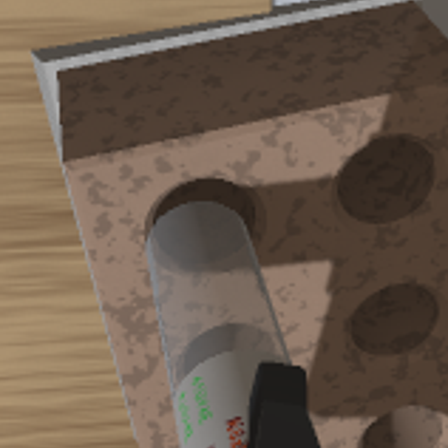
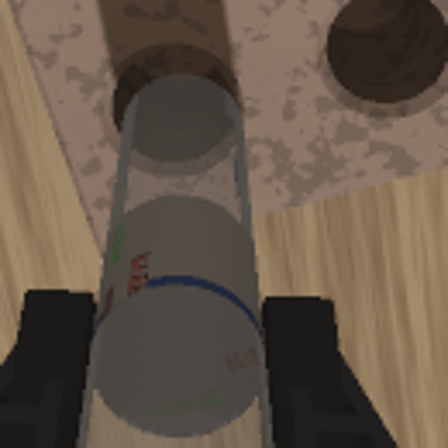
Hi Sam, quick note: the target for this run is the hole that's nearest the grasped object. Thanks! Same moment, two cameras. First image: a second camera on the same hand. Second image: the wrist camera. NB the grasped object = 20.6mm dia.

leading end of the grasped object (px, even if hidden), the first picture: [196, 241]
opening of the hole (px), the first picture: [206, 227]
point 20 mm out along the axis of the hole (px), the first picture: [223, 289]
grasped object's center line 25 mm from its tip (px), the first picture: [217, 323]
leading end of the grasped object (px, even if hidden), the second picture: [182, 128]
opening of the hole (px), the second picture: [172, 111]
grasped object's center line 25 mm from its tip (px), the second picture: [181, 198]
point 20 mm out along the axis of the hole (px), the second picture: [169, 163]
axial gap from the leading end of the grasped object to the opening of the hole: 0.24 cm
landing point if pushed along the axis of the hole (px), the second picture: [183, 122]
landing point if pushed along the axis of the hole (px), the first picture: [195, 234]
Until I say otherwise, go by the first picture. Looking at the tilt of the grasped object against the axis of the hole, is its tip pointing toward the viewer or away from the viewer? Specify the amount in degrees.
0°
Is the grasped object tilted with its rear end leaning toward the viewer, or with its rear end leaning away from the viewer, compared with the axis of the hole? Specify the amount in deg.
0°
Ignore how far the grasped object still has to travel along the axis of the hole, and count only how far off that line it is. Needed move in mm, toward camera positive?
1.0 mm
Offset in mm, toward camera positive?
-1.0 mm
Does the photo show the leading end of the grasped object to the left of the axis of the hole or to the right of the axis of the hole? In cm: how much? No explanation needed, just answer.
0.25 cm left
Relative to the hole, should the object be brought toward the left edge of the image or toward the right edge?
It should be brought toward the right edge.
